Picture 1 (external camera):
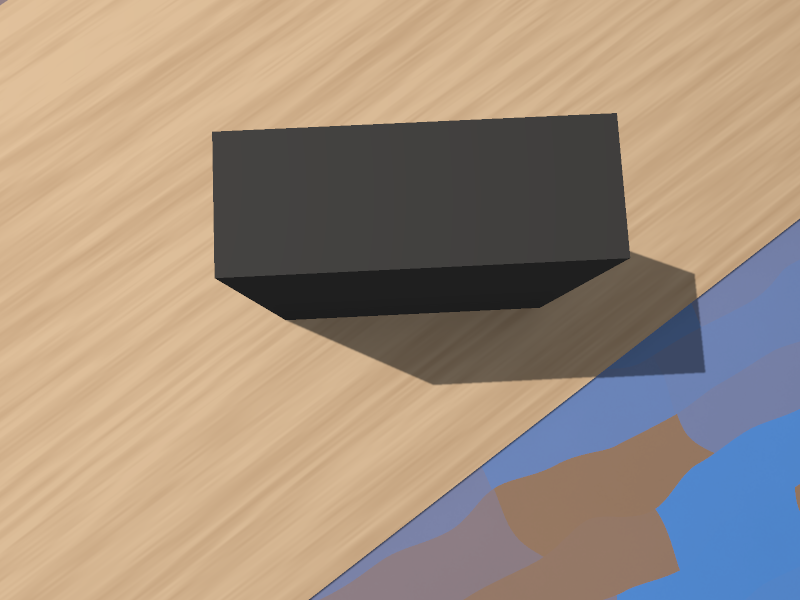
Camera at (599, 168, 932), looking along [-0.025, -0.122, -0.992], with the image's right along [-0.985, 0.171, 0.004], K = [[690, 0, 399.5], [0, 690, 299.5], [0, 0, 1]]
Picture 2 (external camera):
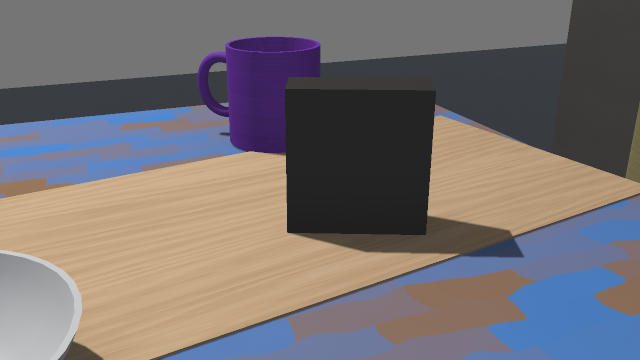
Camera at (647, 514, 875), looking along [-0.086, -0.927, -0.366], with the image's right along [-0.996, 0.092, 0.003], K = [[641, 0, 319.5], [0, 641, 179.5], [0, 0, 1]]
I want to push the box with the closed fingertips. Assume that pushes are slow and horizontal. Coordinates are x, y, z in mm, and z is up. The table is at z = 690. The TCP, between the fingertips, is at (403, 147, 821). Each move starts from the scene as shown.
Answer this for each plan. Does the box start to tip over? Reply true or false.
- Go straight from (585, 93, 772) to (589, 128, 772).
true
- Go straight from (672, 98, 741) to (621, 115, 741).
false
